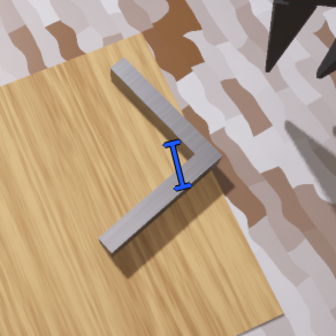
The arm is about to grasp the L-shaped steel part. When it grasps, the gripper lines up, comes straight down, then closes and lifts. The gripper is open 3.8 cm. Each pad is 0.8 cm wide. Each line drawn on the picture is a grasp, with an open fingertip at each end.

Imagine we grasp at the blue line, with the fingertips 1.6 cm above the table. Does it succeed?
No.
